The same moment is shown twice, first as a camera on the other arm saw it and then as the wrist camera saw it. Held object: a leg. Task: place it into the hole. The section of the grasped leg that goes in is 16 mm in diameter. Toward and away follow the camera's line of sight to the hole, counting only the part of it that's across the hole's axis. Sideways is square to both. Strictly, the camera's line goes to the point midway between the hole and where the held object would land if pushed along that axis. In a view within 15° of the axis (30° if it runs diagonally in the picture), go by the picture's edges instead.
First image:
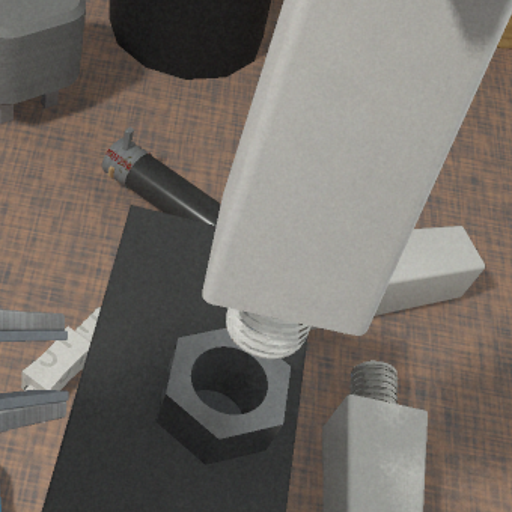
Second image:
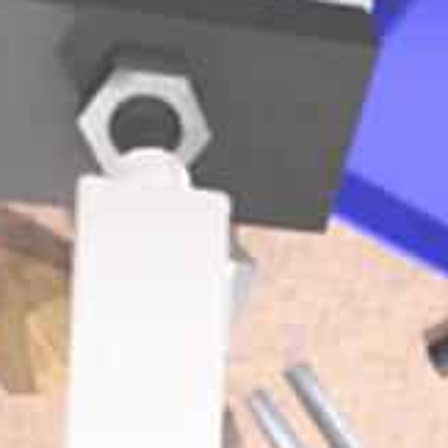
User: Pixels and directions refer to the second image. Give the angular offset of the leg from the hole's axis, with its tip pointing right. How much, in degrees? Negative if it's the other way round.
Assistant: 2.8

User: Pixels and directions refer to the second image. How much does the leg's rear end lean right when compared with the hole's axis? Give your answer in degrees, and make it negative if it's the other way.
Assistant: -2.8

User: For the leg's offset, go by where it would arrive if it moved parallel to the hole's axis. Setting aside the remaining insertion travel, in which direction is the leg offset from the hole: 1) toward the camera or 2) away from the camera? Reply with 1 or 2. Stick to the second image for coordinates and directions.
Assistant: 1

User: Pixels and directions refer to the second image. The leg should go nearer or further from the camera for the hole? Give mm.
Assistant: Further, 1.6 mm.

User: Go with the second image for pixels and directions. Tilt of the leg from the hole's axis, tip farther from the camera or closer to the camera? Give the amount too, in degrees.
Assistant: Closer, 3.0 degrees

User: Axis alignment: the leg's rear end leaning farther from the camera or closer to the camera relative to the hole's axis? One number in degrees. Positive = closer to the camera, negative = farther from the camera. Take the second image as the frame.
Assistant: -3.0

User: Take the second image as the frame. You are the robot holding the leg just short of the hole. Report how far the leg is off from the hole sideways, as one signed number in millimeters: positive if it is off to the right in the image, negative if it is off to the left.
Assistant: +0.7 mm

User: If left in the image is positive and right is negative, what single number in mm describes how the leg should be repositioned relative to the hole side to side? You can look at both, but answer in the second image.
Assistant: +0.7 mm
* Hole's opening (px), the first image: (229, 379)
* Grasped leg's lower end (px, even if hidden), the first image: (265, 326)
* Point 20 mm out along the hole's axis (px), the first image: (254, 329)
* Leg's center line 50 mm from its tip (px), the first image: (344, 117)
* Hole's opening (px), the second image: (145, 129)
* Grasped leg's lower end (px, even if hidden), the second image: (150, 180)
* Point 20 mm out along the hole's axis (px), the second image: (147, 181)
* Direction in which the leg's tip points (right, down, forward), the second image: [-0.03, -0.80, 0.60]
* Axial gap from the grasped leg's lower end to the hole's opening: 22.3 mm
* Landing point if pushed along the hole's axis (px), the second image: (148, 123)
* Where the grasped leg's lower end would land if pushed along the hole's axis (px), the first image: (236, 383)

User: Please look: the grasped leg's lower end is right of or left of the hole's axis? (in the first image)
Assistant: Right

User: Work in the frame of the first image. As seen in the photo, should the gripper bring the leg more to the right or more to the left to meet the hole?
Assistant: It should bring it more to the left.
